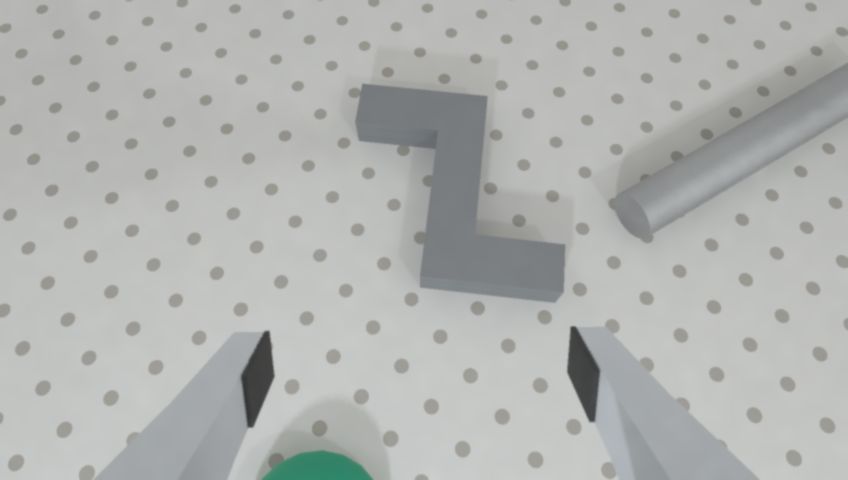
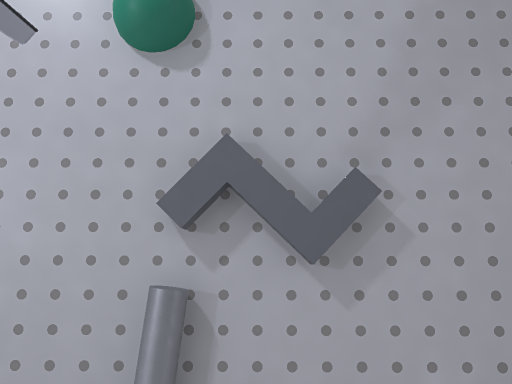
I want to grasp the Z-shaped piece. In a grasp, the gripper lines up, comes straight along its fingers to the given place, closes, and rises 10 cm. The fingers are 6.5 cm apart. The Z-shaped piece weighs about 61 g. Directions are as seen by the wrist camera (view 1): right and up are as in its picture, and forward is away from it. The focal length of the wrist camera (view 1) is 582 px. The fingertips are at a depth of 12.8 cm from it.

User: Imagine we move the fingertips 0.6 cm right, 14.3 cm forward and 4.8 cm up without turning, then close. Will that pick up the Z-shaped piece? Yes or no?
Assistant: Yes

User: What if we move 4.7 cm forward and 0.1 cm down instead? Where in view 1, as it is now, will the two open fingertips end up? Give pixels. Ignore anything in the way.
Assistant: [313, 325] and [529, 322]

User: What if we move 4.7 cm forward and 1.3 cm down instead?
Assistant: [313, 366] and [529, 362]

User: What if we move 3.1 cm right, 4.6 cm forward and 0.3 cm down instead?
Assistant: [416, 333] and [634, 329]

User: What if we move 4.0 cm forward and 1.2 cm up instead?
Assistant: [308, 283] and [533, 280]

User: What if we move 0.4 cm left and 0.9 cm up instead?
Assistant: [255, 311] and [551, 307]

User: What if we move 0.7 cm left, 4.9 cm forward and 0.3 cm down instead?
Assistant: [291, 332] and [505, 329]
